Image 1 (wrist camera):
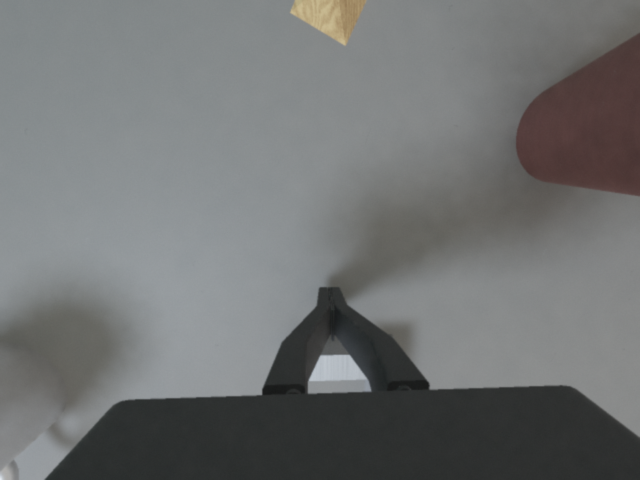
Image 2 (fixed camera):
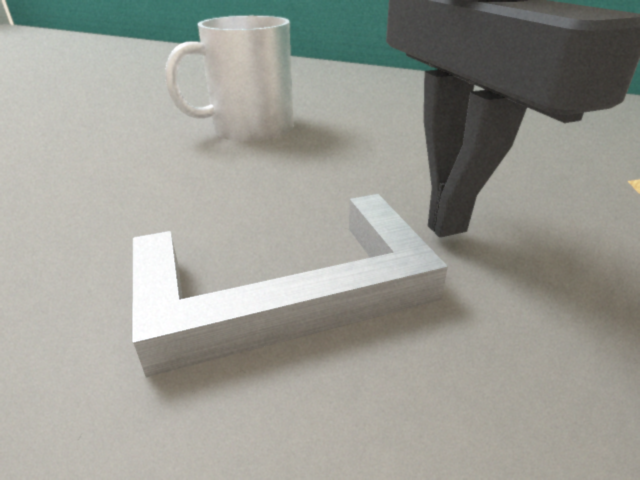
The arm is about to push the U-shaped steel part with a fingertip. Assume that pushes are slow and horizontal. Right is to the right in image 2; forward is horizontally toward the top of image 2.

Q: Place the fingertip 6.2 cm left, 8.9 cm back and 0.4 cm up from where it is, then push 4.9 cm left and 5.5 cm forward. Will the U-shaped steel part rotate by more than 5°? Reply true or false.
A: false
